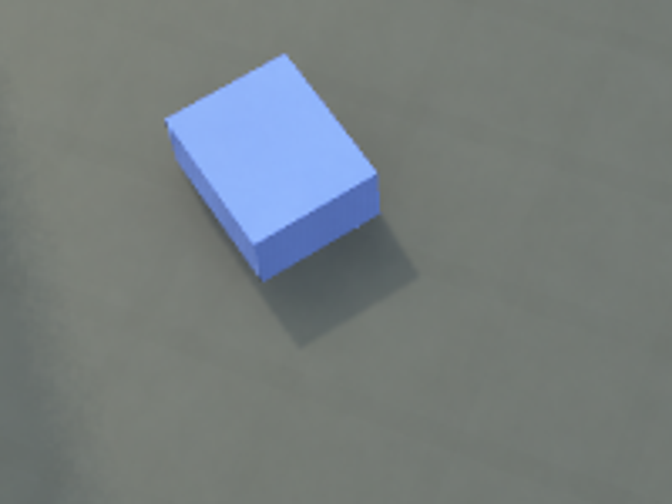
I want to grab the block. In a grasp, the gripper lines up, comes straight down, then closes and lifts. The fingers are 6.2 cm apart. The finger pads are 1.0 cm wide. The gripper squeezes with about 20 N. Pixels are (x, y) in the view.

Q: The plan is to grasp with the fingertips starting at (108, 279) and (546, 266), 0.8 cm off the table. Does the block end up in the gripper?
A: No
